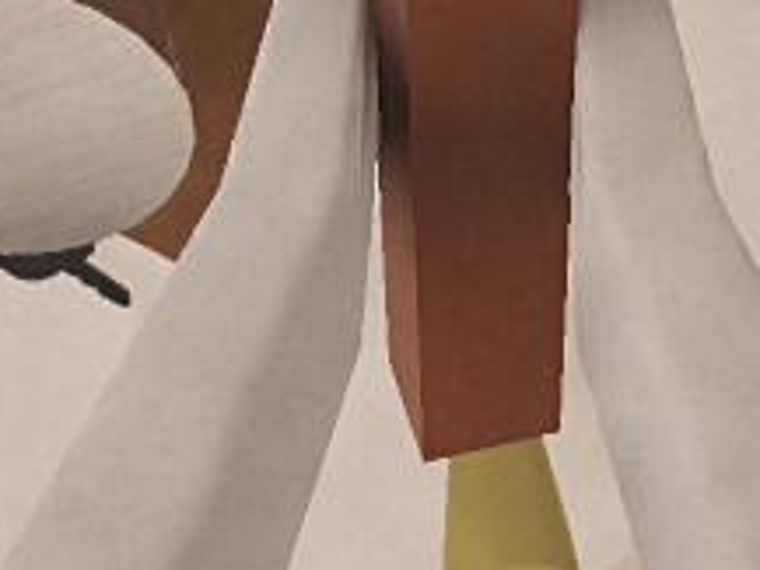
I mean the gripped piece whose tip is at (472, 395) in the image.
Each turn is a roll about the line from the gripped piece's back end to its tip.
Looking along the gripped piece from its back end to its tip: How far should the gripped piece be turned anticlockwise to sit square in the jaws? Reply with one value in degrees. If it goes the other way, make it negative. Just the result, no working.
-17

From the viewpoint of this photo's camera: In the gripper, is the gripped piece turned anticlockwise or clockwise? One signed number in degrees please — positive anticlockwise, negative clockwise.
17

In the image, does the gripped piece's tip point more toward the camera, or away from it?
Away

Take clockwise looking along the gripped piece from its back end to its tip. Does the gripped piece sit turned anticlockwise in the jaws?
Yes
